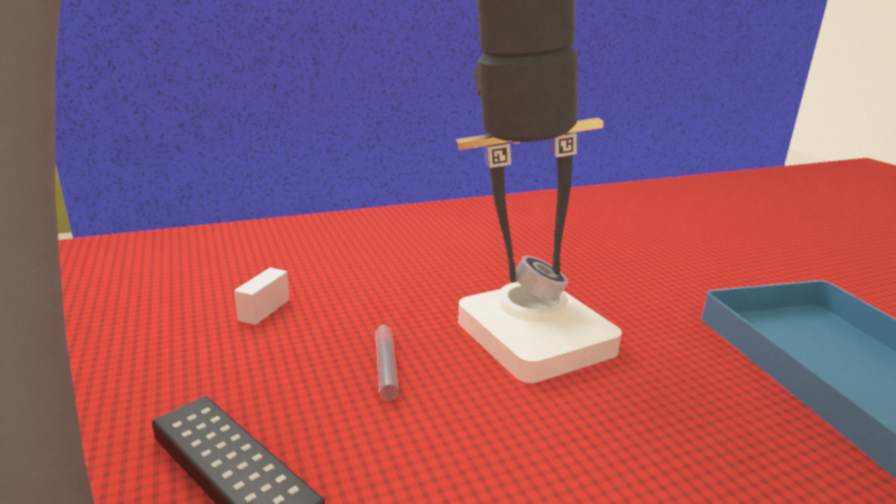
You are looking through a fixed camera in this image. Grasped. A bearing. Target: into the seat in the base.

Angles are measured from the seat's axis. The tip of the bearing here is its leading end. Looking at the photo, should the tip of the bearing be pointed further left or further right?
It should be pointed further right.
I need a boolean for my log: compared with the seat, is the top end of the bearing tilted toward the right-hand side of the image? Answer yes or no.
yes
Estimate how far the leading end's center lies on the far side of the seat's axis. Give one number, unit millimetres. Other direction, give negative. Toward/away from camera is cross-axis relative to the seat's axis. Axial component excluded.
-2.2
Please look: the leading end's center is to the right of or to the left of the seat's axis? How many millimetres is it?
1.0 mm right
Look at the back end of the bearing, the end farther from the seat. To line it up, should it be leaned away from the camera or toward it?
Toward it
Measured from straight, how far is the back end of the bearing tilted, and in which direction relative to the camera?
6°, away from the camera
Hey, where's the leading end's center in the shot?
[535, 286]
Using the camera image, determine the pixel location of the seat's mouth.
[533, 296]
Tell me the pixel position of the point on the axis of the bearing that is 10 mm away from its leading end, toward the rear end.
[541, 276]
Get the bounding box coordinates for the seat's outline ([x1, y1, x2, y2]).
[508, 285, 559, 308]
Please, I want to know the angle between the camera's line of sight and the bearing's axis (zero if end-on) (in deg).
72
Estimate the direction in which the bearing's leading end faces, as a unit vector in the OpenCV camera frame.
[-0.44, 0.84, 0.33]
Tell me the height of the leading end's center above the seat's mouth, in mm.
11.4
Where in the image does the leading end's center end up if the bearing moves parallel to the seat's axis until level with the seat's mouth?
[534, 297]
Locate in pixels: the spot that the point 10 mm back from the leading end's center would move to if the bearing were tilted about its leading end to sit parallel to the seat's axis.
[536, 275]
